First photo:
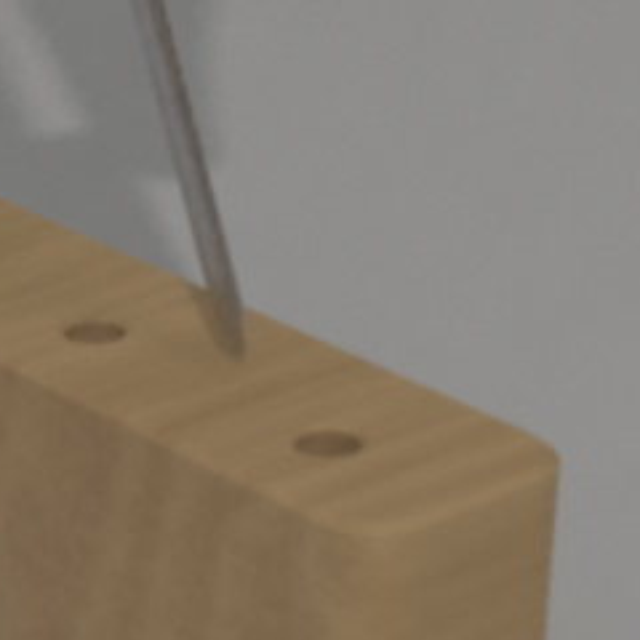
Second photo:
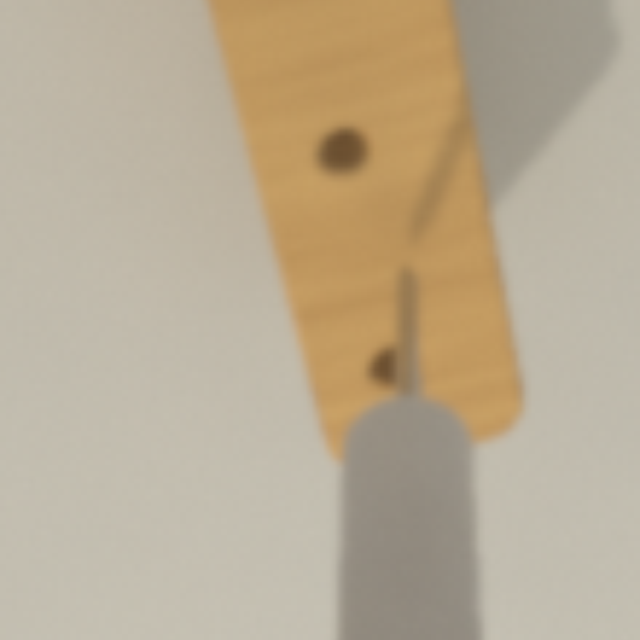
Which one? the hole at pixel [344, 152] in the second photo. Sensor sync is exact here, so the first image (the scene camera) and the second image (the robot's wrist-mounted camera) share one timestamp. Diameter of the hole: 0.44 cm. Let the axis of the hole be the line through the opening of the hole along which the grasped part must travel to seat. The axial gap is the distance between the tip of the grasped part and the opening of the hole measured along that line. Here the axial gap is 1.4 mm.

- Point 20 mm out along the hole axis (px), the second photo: (387, 304)
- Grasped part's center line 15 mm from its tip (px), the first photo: (186, 150)
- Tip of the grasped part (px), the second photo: (406, 265)
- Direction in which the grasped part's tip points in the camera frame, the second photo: [-0.02, -0.58, 0.82]
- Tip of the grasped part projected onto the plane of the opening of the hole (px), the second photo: (403, 255)
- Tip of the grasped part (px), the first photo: (239, 352)
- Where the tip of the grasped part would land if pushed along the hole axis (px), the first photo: (239, 370)

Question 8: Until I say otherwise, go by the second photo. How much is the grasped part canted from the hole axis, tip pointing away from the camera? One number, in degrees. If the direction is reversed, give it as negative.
14

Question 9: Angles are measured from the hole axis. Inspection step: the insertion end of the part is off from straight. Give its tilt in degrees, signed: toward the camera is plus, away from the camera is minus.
-14°

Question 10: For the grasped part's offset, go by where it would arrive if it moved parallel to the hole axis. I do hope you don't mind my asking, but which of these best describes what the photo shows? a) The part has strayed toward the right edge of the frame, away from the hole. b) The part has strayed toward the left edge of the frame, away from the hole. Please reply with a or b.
a

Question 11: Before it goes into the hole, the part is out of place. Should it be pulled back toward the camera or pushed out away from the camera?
Pulled back

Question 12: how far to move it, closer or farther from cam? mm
closer, 12 mm
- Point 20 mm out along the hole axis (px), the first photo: (95, 63)
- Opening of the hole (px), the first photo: (94, 329)
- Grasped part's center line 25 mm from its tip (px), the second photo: (407, 407)
